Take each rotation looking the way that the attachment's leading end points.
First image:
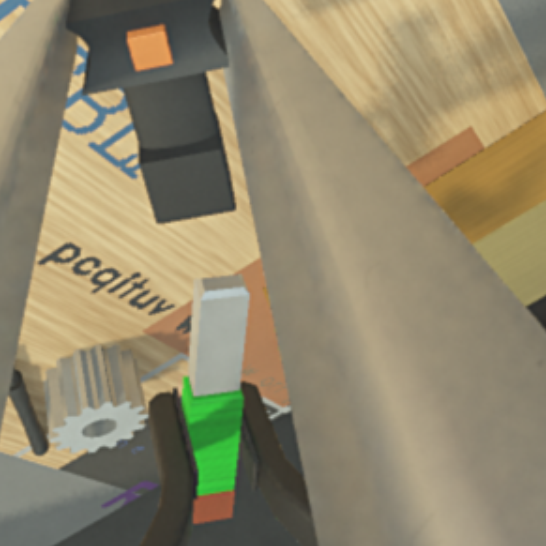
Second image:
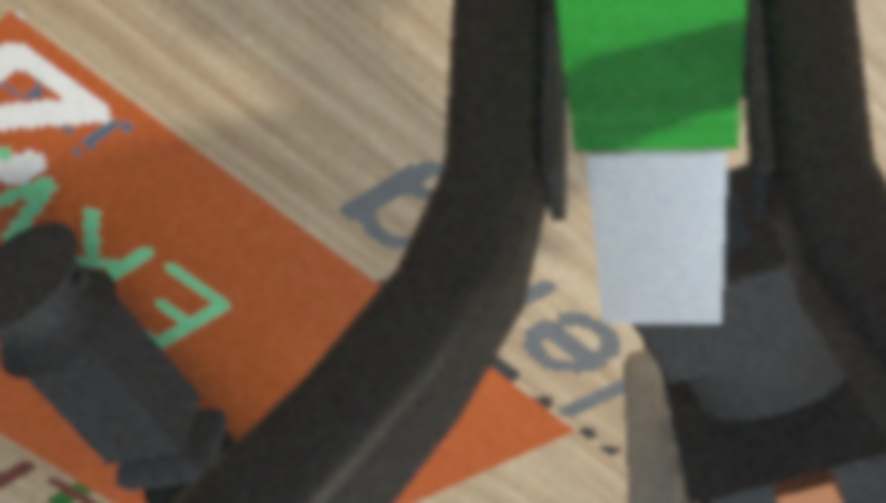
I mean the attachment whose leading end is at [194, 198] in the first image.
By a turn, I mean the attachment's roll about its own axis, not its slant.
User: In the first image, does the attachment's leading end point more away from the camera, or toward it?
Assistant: away
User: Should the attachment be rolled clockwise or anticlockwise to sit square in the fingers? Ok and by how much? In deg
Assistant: clockwise, 0.4 degrees
